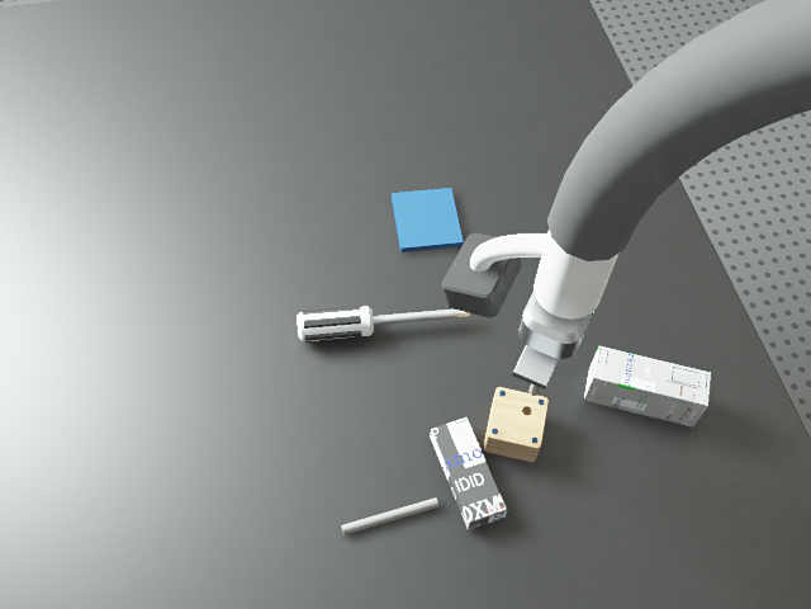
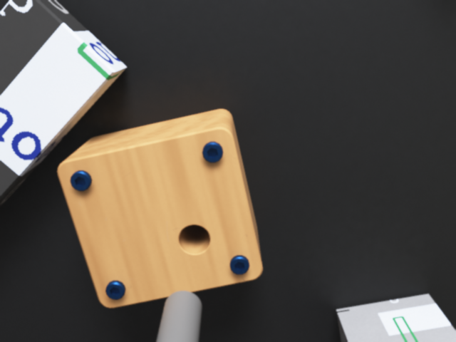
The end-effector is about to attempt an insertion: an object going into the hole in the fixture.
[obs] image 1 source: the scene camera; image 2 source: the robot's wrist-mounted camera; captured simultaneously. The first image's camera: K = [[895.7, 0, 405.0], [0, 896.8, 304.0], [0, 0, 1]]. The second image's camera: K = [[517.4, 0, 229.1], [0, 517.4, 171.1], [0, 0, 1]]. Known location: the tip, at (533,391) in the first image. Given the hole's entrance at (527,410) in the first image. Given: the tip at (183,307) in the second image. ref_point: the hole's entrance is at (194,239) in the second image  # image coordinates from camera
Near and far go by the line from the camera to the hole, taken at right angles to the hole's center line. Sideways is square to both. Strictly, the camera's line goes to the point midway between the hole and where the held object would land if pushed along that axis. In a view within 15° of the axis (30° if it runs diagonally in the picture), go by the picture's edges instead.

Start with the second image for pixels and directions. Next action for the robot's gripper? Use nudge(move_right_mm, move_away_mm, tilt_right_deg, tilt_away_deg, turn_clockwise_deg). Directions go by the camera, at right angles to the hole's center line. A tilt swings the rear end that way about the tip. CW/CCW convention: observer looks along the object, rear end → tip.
nudge(0.0, 0.0, 0, 0, 0)
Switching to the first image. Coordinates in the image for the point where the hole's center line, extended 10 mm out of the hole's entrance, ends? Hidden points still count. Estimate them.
(529,405)
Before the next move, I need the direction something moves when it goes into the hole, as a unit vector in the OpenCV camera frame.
[-0.03, 0.54, 0.84]
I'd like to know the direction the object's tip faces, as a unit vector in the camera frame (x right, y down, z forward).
[-0.03, 0.54, 0.84]
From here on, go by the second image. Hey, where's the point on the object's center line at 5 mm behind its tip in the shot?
(181,321)
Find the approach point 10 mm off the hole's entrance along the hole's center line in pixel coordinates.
(191,257)
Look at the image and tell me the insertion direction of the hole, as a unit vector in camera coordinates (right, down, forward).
[0.00, -0.28, 0.96]
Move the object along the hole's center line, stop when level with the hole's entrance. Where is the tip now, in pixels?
(194,239)
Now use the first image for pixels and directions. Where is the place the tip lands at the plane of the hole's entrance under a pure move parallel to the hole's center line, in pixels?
(527,410)
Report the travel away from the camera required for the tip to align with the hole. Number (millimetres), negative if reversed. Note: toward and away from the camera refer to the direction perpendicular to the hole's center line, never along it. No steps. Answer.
0.0
